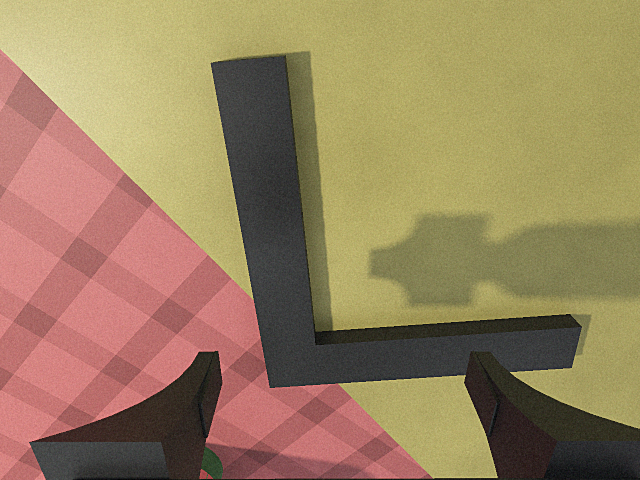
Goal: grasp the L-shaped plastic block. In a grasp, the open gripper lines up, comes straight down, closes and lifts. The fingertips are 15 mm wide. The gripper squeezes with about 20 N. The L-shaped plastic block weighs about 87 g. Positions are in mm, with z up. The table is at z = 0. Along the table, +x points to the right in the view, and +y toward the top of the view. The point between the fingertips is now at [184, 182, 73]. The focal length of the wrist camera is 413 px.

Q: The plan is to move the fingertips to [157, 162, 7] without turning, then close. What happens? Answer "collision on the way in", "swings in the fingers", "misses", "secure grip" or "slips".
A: secure grip

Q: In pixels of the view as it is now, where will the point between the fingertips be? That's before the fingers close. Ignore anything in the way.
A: [282, 305]

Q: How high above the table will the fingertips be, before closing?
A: 7 mm
